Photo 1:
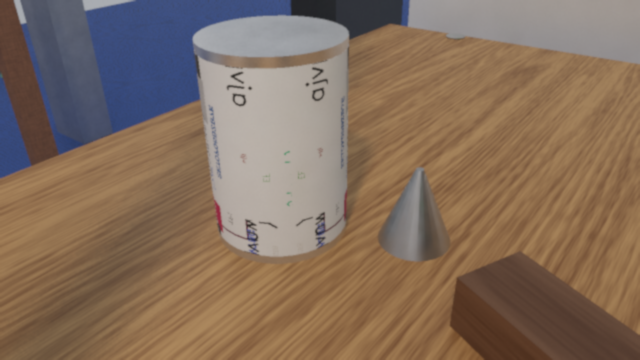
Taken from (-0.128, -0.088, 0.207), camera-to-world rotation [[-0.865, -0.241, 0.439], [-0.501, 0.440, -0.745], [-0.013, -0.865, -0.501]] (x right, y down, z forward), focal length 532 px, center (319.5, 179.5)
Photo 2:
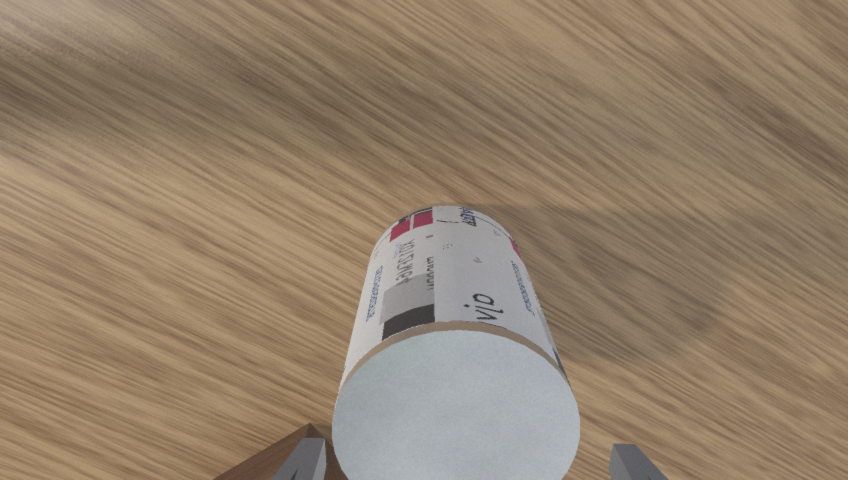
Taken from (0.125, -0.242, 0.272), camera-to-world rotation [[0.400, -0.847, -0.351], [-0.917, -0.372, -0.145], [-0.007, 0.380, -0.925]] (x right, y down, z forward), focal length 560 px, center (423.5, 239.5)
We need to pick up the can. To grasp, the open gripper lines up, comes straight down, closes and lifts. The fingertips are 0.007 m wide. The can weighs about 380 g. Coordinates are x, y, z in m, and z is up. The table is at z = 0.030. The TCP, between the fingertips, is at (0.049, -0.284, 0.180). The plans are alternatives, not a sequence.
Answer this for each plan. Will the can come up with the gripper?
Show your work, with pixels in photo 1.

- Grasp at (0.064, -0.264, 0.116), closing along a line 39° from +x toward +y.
Open fingertips: (100, 90) and (225, 82)
Their height above the table: 0.086 m
Way in: a finger hits the can at (227, 38).
Answer: No.

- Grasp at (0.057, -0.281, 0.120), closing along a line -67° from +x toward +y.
Open fingertips: (174, 93) and (213, 54)
Their height above the table: 0.090 m
Way in: clear.
The fingers overlap it by 0.020 m from their tips.
They meet a corner or a slope.
That's too steep for friction to hold.
Answer: No.
